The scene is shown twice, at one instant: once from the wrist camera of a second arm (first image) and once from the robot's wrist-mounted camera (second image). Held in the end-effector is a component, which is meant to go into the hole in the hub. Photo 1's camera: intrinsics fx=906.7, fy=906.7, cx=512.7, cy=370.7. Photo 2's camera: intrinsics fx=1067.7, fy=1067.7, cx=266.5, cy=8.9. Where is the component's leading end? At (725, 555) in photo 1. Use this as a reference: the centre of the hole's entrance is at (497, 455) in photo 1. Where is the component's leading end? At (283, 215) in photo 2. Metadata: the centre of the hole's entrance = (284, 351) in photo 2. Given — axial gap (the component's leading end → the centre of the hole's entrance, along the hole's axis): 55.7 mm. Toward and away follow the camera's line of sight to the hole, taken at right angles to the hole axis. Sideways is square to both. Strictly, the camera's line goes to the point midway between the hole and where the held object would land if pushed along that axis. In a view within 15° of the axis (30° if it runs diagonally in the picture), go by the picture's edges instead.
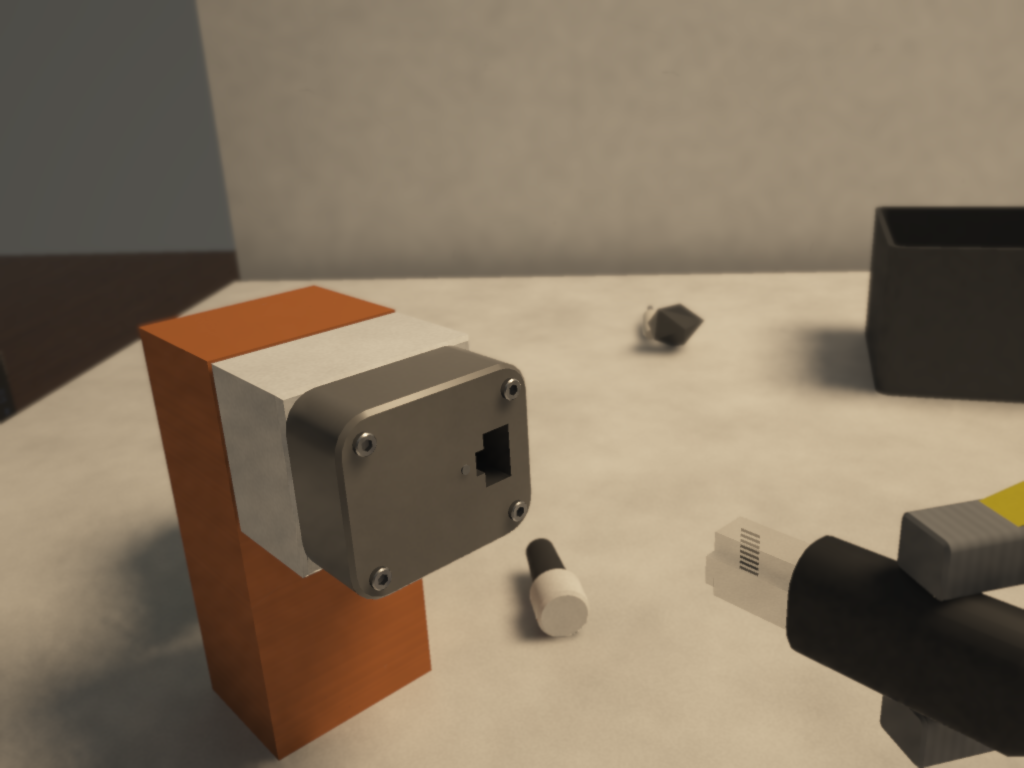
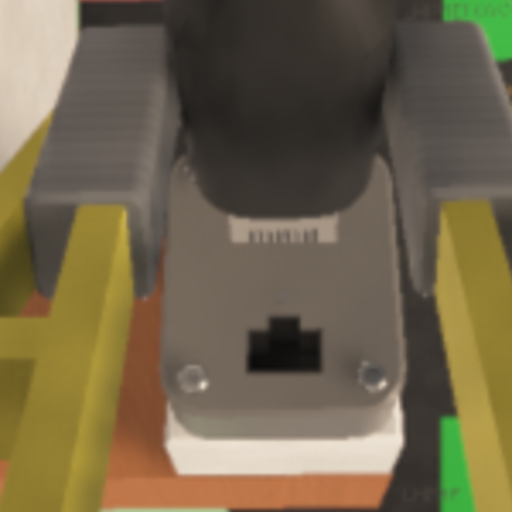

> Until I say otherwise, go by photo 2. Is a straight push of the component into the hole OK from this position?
Yes. It's lined up and straight, so guide it straight in.
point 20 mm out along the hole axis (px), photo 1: (567, 486)
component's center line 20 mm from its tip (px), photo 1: (841, 605)
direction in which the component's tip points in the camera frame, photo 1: [-0.67, -0.22, 0.71]
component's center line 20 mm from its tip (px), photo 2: (281, 137)
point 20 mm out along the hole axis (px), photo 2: (283, 312)
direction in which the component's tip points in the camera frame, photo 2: [0.02, 0.54, 0.84]
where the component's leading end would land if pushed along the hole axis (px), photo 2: (285, 350)
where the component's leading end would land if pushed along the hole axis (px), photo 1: (497, 455)
